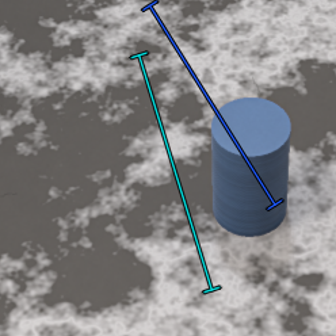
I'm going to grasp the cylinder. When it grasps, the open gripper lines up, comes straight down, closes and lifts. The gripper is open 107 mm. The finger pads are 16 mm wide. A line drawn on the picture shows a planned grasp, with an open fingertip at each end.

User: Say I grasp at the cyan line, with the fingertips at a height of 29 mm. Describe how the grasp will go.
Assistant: The fingers miss it, and close on air.
